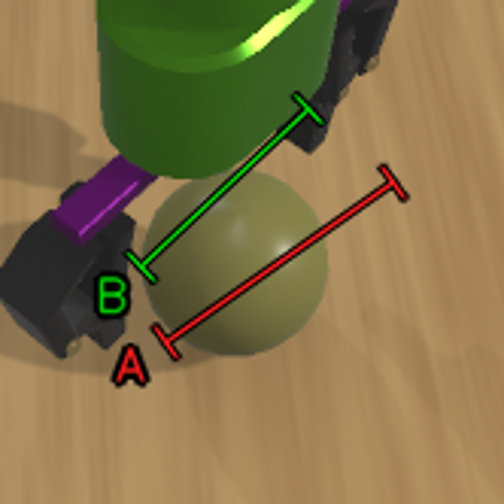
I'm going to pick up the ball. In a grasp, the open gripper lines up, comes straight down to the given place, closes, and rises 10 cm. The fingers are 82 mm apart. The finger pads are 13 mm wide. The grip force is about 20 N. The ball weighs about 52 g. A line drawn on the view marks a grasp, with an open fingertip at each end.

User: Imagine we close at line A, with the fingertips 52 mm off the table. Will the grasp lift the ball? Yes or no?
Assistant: No
